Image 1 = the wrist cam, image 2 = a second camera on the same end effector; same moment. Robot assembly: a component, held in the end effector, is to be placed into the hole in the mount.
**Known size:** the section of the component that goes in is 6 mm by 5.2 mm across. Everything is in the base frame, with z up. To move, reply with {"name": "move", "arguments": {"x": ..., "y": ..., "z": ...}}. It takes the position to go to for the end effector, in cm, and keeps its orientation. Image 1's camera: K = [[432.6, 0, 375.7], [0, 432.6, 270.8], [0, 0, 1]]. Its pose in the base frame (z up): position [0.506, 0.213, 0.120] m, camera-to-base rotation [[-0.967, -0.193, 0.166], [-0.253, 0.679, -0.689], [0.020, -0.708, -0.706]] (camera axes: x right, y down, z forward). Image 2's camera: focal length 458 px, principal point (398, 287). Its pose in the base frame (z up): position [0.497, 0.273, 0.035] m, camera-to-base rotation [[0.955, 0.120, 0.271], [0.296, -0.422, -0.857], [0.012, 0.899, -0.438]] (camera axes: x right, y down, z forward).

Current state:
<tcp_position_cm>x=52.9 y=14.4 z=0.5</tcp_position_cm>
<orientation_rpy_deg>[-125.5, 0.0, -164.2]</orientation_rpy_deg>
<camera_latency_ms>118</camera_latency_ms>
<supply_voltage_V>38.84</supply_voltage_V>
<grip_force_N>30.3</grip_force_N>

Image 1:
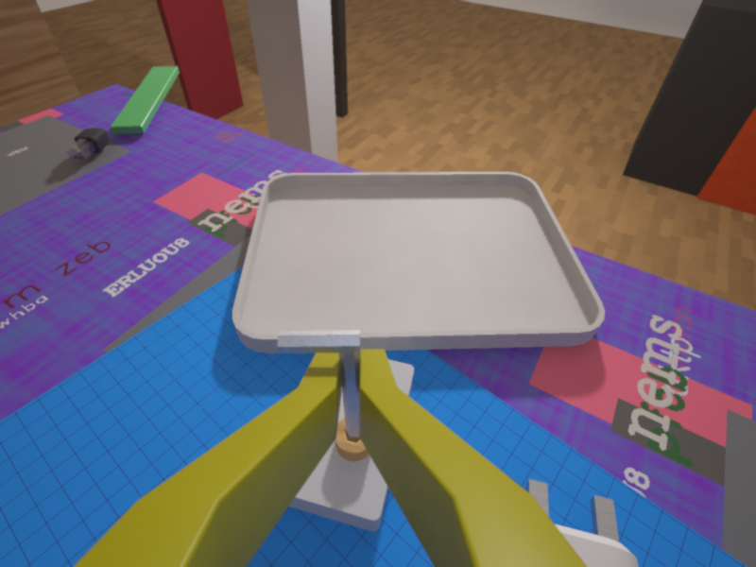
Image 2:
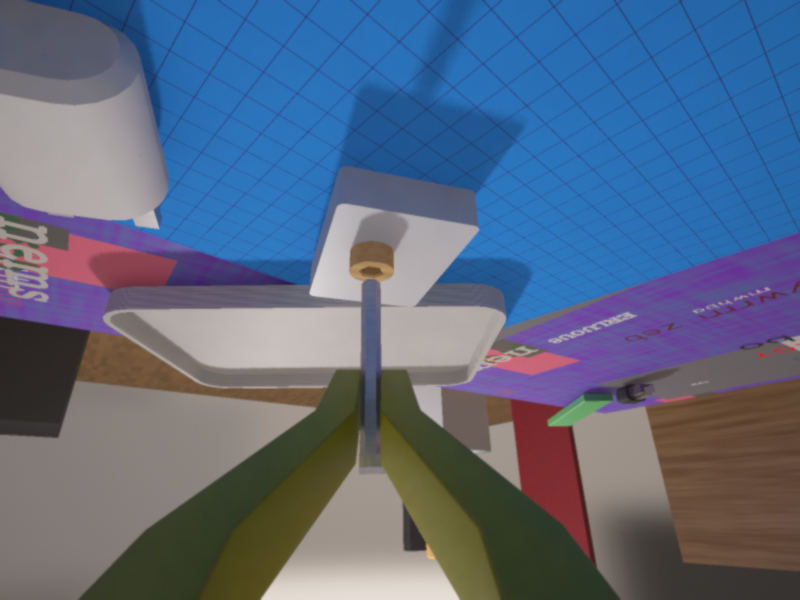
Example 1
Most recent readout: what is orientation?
[-125.5, 0.0, -164.2]
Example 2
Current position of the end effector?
x=52.9 y=14.4 z=0.5
